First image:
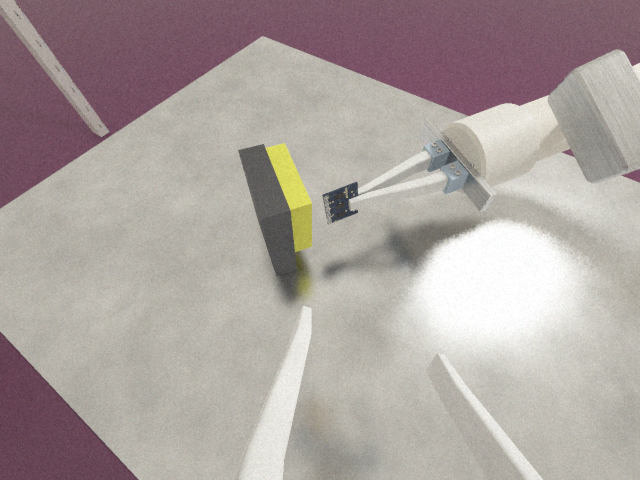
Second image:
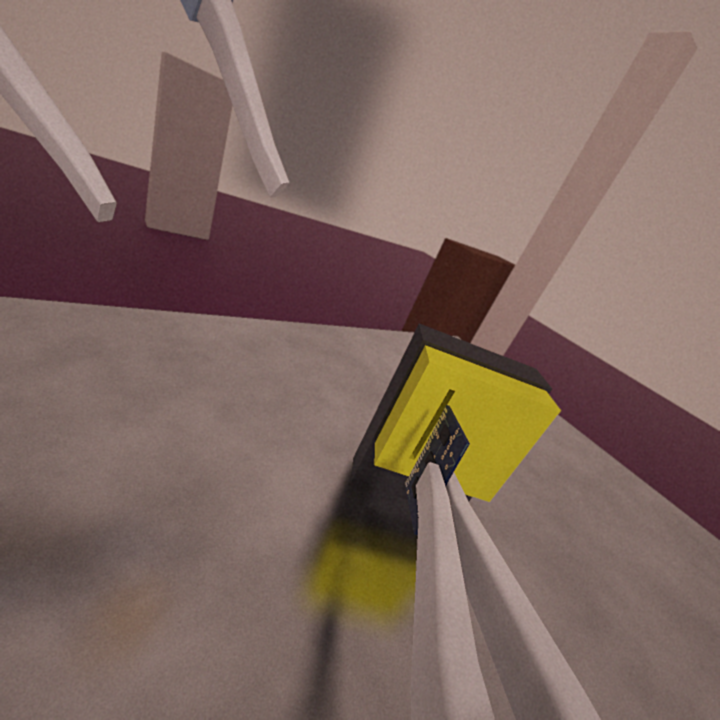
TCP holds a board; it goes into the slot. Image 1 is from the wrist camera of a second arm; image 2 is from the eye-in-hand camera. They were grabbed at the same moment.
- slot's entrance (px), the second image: [431, 426]
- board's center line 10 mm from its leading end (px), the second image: [430, 458]
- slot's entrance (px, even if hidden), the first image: [305, 212]
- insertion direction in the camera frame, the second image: [0.04, -0.45, 0.89]
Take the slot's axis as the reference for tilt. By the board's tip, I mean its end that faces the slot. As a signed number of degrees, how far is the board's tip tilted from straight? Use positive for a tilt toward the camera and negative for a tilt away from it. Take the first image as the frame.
-7°
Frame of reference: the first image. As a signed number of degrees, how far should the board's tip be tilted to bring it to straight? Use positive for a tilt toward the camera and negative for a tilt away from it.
+7°
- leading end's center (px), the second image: [426, 446]
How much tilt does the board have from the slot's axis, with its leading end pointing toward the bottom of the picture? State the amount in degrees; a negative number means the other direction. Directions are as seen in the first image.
5
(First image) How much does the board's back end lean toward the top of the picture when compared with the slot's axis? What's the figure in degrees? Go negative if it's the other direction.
5
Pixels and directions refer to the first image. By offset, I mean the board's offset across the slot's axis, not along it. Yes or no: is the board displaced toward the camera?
Yes
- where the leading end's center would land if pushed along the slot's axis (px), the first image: [307, 216]
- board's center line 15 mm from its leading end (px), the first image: [340, 204]
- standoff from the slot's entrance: 17.0 mm
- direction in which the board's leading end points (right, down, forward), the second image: [-0.02, -0.33, 0.95]
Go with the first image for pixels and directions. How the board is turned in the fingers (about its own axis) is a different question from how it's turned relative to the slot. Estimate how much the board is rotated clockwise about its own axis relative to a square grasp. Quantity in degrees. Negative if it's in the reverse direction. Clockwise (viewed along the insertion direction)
0
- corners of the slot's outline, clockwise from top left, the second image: [449, 388], [455, 391], [414, 460], [408, 458]
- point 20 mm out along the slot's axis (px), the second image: [436, 453]
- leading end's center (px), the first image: [325, 210]
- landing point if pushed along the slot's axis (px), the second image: [422, 423]
